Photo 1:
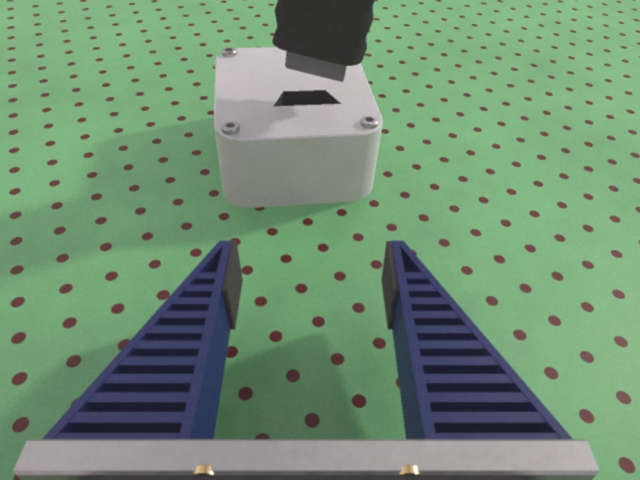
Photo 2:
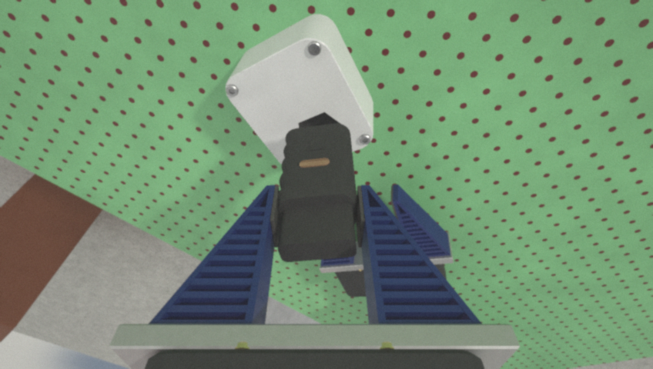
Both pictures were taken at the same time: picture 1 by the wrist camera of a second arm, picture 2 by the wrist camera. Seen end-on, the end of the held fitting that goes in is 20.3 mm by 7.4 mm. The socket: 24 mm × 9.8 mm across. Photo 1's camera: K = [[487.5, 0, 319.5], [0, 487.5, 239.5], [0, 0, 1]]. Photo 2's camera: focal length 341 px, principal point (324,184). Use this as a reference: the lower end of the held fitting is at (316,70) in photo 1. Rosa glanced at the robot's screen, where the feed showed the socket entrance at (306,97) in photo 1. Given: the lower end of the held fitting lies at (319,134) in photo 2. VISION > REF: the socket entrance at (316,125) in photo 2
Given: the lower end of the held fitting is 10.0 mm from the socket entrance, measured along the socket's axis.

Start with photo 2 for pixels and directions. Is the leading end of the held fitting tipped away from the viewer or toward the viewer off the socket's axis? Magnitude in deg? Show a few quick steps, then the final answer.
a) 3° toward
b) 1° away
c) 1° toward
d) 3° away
Leading end at (319,134)
50 mm back along its center line: (318,210)
If it were straight, that would be at (304,213)
The difference has a component of 4.5 px toward the viewer
At about 1.73 px/mm, that's 4.5 / 1.73 = 2.6 mm
Its back end leans asin(2.6 / 50) = 3° that way, so its leading end points away from the viewer
Answer: d
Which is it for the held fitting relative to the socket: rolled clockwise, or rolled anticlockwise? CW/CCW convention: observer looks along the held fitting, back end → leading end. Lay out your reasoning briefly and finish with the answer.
Across its leading end, its midline runs from (300,136) to (338,131)
Matched to the socket, that would run from (302,141) to (336,126)
So it's rolled about 21° clockwise
Answer: clockwise
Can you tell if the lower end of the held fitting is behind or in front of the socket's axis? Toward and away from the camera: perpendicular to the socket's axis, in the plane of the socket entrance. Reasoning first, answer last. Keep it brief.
Photo 2: leading end at (319,134), socket at (316,125)
Photo 1: leading end at (316,70), socket at (306,97)
Let g be the gap along the axis, d the offset away from photo 2's camera, and s the offset to the right in photo 2
s ≈ 2.5 mm
In photo 2 it looks 3.9 mm out along the axis: 0.58 g + 0.81 d - 0.01 s = 3.9
In photo 1 it looks 9.0 mm out along the axis: 0.86 g - 0.43 d - 0.26 s = 9.0
Solving: g = 10.0 mm, d = -2.3 mm
Answer: in front
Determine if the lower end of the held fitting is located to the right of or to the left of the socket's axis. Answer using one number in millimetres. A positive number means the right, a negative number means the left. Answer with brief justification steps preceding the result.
Leading end at (319,134), socket at (316,125)
Gap along the axis ≈ 10.0 mm
Pushed straight in, it lands at (321,122)
Its miss has a component of 4.9 px to the right
Scale that way ≈ 2.0 px/mm
Offset = 4.9 / 2.0 = 2.4 mm
Answer: 2.4
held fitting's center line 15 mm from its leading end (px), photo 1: (323,26)
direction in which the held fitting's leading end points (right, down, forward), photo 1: [-0.15, 0.68, 0.72]
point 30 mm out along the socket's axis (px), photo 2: (308,164)
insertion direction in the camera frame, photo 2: [0.10, -0.70, 0.71]
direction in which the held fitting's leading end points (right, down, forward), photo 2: [0.00, -0.68, 0.73]
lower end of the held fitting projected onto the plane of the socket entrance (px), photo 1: (315,96)
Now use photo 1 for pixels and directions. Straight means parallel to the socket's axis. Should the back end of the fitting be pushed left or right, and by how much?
Left, 6°
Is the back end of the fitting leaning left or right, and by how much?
Right, 6°
